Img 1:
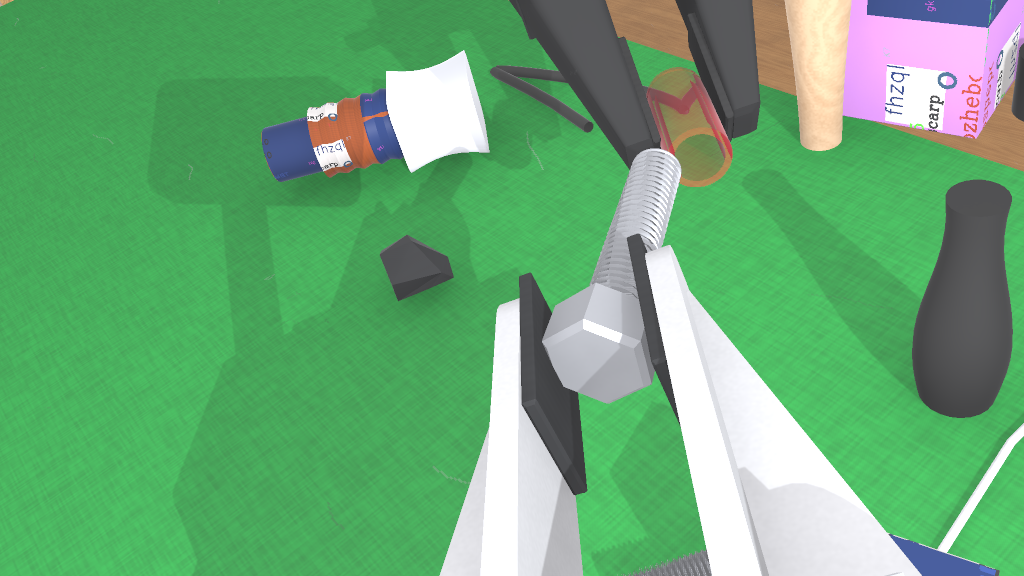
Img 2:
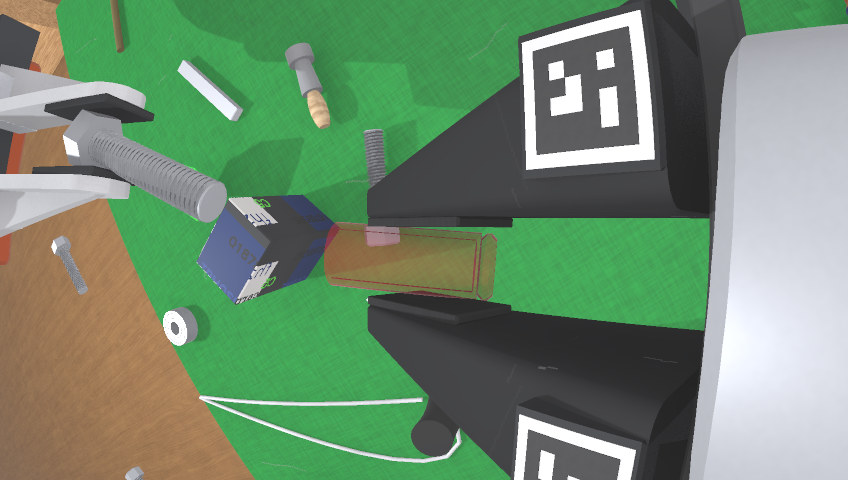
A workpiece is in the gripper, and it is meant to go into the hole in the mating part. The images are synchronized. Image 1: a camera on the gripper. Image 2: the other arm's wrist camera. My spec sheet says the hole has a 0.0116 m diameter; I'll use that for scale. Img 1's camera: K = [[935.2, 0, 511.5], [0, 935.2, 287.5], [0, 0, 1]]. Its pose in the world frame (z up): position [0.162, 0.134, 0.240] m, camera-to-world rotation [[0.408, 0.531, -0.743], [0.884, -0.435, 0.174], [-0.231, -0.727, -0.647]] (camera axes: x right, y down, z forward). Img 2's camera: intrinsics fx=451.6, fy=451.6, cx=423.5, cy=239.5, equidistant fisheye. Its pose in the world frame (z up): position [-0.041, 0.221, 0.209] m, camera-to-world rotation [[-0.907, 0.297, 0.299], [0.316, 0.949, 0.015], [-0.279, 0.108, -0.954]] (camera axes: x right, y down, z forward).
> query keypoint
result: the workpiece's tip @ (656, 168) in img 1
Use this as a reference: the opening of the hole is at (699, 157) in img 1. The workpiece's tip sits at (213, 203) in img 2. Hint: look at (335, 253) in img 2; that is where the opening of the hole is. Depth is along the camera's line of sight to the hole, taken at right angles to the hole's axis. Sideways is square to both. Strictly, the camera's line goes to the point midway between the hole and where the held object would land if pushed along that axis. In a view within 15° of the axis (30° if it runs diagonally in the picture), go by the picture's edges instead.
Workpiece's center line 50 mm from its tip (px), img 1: (602, 344)
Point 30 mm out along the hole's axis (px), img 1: (725, 227)
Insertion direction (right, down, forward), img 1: [-0.01, -0.57, 0.82]
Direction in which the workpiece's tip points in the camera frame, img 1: [0.28, -0.64, 0.71]
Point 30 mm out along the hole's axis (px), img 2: (227, 242)
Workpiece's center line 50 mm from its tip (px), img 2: (93, 141)
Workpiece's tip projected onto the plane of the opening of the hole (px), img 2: (314, 209)
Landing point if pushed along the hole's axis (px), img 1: (641, 115)
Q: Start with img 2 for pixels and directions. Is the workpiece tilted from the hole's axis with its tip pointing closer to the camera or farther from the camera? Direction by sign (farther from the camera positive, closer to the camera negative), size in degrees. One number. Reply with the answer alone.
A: -1
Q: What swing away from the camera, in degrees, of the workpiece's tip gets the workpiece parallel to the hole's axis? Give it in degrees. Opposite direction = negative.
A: +1
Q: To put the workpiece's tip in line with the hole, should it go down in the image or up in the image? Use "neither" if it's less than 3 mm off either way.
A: Down
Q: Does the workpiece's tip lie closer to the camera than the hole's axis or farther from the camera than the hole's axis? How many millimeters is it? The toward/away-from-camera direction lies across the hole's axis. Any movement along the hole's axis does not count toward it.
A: Closer, 14.6 mm
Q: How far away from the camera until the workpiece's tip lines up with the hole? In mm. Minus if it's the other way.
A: +14.6
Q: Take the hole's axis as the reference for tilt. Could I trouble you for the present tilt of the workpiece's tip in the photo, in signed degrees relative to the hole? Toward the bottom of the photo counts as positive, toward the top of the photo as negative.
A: +18°
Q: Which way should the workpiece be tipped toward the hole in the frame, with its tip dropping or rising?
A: rising
